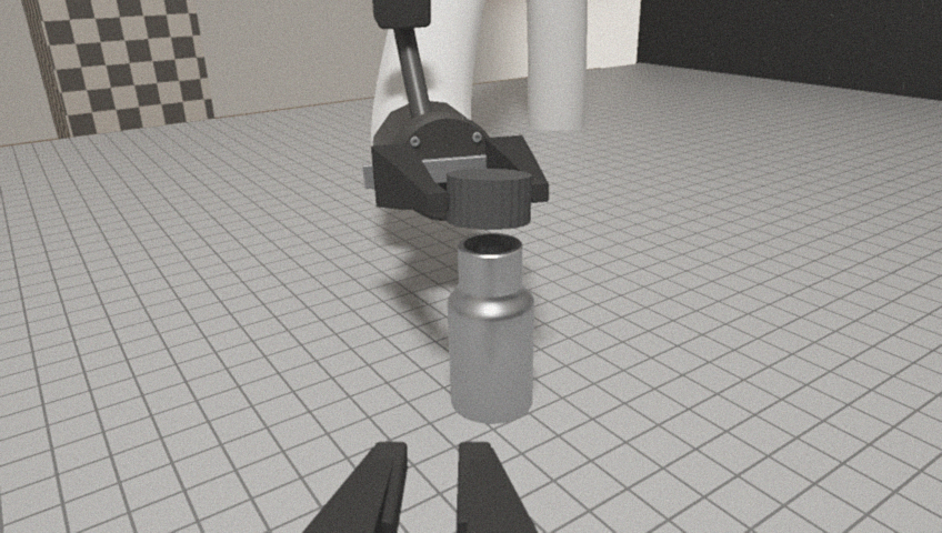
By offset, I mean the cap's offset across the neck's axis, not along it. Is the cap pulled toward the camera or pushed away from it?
pushed

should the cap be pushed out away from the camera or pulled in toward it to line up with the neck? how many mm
pulled in toward the camera, 1.9 mm

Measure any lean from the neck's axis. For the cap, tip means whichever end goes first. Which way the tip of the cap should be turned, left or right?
It should be turned to the right.

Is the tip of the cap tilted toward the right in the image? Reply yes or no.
no

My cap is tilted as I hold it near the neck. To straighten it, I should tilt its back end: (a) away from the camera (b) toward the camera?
b

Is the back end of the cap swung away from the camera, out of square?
Yes
